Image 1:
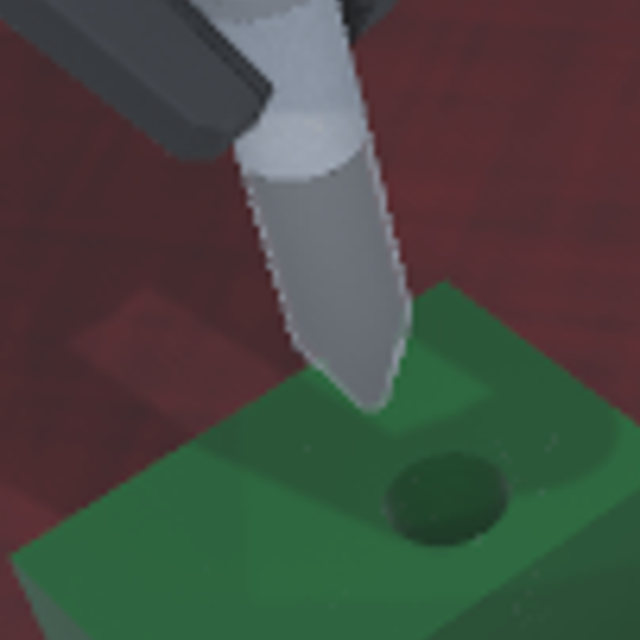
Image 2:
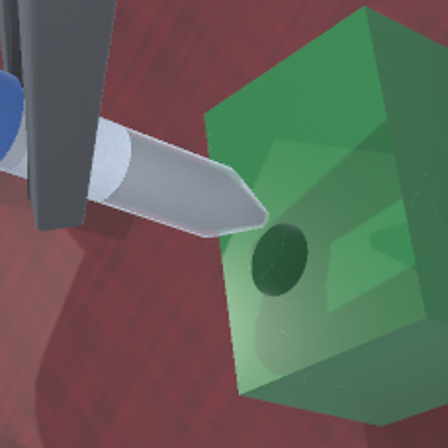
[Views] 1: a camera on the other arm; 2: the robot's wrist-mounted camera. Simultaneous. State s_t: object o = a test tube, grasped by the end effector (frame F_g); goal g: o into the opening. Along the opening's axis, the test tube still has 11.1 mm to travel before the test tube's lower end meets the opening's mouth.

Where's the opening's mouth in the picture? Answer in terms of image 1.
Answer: (447, 499)

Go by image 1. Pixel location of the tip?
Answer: (372, 400)

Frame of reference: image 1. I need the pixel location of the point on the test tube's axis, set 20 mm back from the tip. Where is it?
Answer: (332, 253)

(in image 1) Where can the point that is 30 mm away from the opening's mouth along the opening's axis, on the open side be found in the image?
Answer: (398, 285)

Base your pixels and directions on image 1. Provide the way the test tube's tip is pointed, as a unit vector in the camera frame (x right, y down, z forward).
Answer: [0.08, 0.57, 0.82]

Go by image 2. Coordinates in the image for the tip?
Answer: (262, 218)

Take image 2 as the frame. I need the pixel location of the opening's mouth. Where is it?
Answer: (278, 259)

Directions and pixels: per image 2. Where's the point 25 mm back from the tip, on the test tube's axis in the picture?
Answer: (150, 178)

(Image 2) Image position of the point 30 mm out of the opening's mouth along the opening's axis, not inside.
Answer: (151, 219)

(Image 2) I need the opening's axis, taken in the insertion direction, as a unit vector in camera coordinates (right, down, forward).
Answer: [0.81, 0.20, 0.56]

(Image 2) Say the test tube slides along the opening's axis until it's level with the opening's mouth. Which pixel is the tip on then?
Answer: (307, 233)

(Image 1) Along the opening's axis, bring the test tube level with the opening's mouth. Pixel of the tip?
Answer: (391, 474)

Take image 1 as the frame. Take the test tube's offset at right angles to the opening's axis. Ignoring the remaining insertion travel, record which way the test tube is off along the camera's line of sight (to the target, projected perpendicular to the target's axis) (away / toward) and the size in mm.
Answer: Away, 5.3 mm

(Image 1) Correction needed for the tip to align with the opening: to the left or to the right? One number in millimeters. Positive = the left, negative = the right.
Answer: -5.2

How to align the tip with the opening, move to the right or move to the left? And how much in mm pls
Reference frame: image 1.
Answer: Right, 5.2 mm

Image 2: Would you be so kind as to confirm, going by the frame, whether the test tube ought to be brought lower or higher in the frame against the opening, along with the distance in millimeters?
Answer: Lower, 5.9 mm

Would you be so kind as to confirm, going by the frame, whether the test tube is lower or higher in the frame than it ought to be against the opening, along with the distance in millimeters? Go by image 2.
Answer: Higher, 5.9 mm
